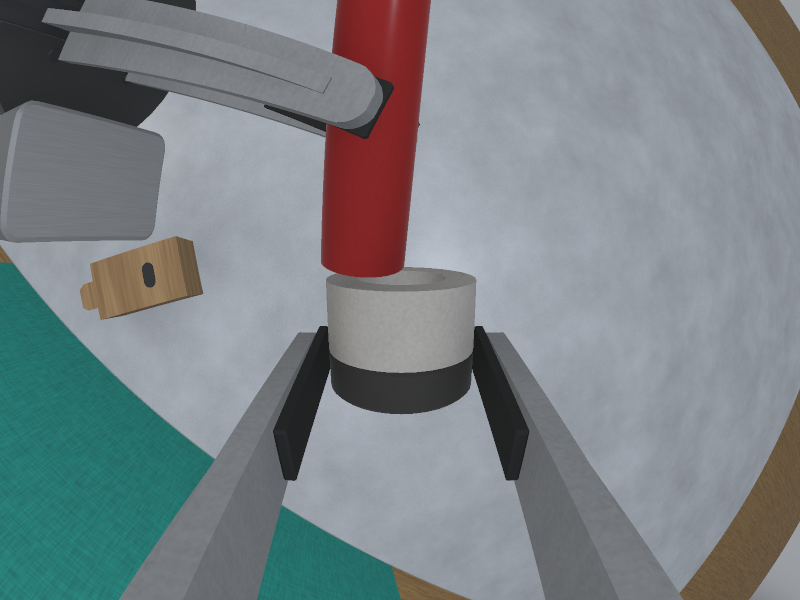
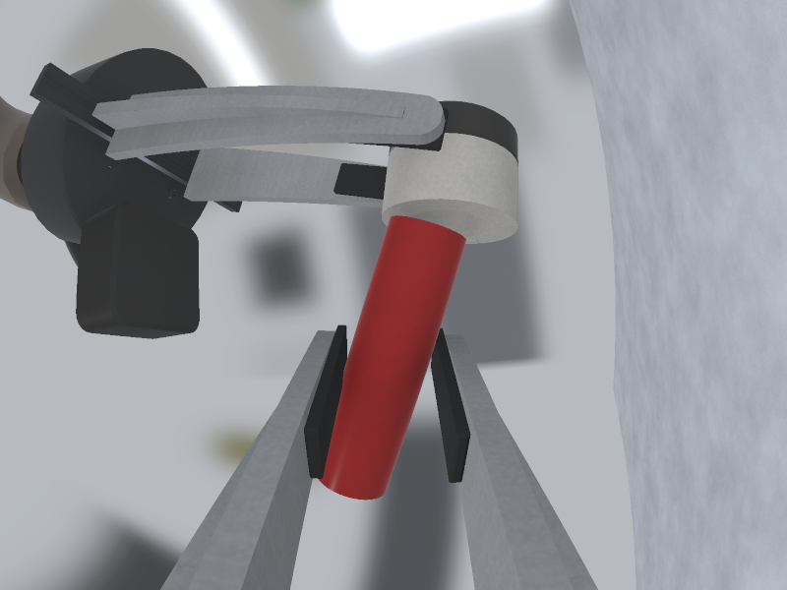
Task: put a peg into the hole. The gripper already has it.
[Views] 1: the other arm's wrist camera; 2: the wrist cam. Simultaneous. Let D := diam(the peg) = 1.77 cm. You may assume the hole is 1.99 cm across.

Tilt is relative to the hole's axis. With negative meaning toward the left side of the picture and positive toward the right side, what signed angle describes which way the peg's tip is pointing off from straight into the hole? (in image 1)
-5°
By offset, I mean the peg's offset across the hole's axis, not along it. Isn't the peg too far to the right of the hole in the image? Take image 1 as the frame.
No
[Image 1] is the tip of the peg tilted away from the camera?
yes
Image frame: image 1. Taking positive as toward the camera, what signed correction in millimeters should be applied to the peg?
-3.4 mm
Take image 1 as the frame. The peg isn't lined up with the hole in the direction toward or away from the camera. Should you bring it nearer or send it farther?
Farther
